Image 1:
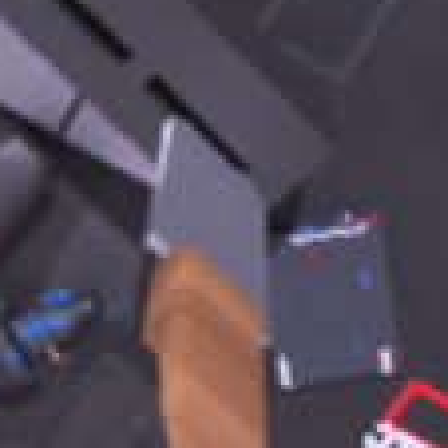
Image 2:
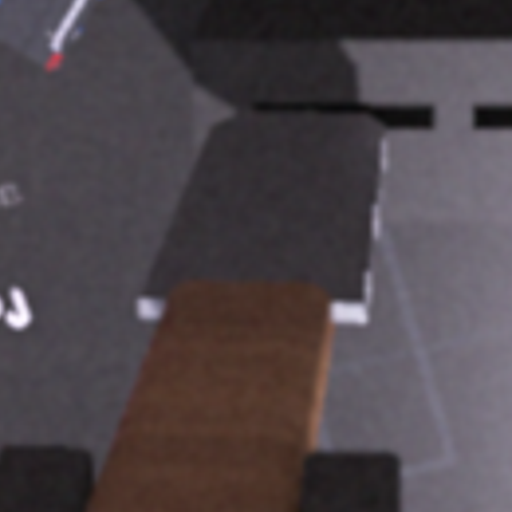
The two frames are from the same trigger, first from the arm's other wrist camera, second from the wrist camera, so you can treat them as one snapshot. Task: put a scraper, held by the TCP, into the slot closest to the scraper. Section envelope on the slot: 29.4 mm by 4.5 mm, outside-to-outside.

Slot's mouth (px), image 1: x=197, y=128
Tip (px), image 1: x=216, y=152
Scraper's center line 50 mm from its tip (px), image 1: x=210, y=245
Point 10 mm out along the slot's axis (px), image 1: x=194, y=143
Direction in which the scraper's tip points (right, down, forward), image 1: [0.08, -0.43, 0.90]
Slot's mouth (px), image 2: x=343, y=116
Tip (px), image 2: x=302, y=116
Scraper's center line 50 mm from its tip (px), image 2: x=269, y=244
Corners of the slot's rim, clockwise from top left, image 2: x=251, y=102, x=435, y=103, x=435, y=130, x=252, y=129
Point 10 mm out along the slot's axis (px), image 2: x=340, y=138
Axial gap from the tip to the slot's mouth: 1 mm
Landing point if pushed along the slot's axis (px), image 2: x=303, y=113
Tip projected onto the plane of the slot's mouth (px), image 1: x=216, y=150

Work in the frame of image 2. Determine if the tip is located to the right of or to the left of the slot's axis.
Left

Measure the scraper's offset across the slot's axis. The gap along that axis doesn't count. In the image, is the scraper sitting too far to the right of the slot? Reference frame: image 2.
No

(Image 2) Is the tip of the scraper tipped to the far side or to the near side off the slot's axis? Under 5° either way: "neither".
neither

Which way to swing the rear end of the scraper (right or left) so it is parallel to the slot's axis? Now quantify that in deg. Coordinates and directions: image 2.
Right, 1°

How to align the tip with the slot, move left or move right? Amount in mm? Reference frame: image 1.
Left, 5 mm

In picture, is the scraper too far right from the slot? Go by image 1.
Yes
